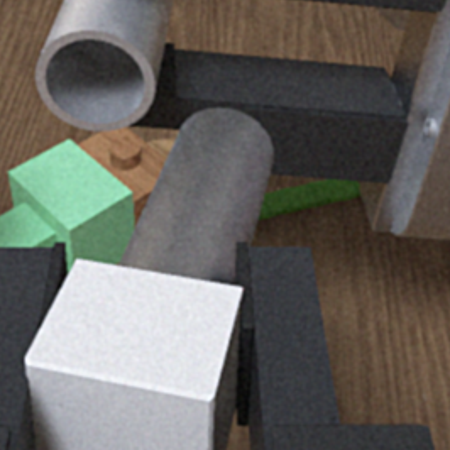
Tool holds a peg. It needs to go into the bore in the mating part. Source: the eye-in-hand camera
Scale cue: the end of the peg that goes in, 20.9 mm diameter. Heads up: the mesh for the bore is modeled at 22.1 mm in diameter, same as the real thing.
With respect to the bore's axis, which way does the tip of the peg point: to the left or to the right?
right
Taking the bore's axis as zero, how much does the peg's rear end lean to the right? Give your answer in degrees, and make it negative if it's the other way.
-9
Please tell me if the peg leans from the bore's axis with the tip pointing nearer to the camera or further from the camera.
further
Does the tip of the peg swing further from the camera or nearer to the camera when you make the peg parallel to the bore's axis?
nearer
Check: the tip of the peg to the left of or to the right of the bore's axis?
right
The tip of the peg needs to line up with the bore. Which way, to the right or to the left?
left
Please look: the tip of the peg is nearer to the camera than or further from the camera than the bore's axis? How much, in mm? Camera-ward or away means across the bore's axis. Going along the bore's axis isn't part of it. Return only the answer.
3 mm further
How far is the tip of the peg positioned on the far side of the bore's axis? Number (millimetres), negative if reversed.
3
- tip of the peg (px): x=224, y=150
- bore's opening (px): x=95, y=82
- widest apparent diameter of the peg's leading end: 99 px
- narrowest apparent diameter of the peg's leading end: 80 px
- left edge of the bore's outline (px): x=45, y=73
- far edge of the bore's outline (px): x=89, y=122
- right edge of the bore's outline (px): x=144, y=91
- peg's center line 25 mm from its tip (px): x=198, y=223
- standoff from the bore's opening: 11 mm
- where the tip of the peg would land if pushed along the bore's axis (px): x=227, y=120
